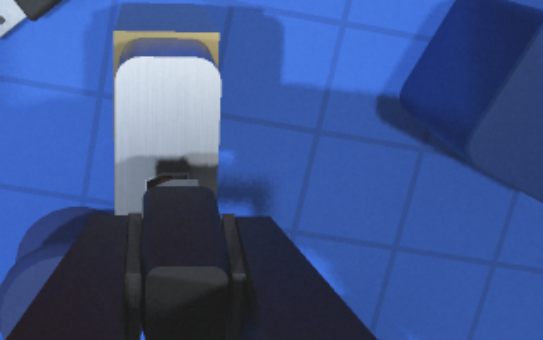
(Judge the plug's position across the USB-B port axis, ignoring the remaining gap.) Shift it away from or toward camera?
Away
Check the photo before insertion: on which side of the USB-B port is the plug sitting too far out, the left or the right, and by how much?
The right, 1.8 mm
